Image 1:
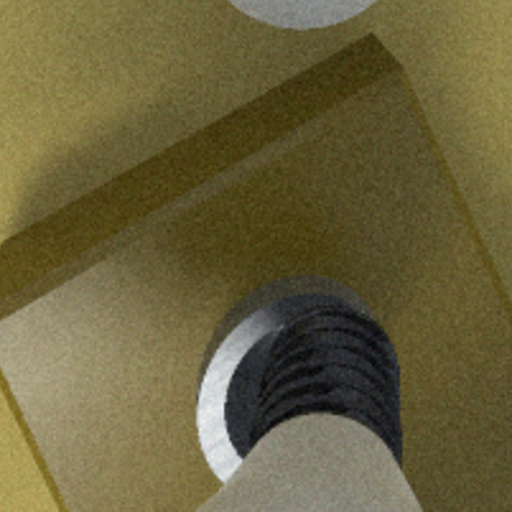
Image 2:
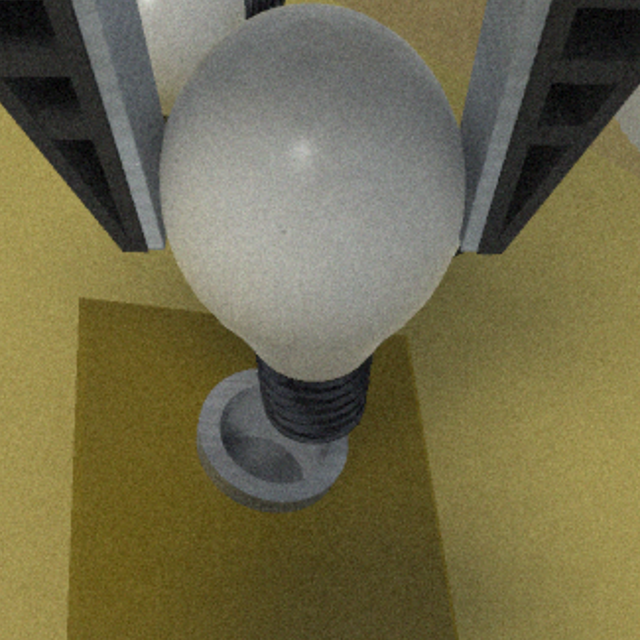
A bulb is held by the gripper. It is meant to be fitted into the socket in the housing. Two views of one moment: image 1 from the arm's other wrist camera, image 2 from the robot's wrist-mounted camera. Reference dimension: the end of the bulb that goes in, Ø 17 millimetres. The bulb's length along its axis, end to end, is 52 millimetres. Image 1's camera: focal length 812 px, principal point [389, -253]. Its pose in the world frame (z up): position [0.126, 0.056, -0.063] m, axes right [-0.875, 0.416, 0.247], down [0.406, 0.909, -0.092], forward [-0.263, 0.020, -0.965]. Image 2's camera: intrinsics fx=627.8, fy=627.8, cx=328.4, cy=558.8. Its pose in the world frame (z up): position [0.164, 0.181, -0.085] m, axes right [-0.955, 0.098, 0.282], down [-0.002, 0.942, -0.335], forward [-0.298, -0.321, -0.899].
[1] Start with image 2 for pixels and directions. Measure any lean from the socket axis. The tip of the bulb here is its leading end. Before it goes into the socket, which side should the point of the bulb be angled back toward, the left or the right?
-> It should be angled back toward the left.
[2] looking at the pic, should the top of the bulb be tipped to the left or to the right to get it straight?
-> right
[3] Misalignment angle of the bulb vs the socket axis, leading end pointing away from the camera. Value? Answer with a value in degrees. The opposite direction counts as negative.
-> 5
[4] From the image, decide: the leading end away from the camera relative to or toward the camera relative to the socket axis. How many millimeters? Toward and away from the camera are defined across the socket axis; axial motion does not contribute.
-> away, 5.5 mm
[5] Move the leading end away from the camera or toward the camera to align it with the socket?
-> toward
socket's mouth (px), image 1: [297, 397]
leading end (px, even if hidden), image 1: [332, 369]
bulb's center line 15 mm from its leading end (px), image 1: [322, 479]
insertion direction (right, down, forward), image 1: [-0.25, 0.09, 0.96]
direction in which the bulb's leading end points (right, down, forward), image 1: [0.00, 0.00, 1.00]
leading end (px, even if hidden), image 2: [314, 401]
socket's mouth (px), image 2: [276, 432]
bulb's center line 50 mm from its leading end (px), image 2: [312, 65]
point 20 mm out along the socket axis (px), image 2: [306, 355]
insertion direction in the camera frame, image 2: [-0.28, 0.34, 0.90]
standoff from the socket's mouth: 4.5 mm
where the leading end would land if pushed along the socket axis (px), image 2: [307, 416]
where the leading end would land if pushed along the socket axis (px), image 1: [326, 346]
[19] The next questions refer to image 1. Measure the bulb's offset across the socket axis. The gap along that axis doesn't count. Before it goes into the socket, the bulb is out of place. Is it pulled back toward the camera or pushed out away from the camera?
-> Pulled back
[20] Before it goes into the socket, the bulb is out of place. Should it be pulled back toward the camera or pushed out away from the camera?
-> Pushed out
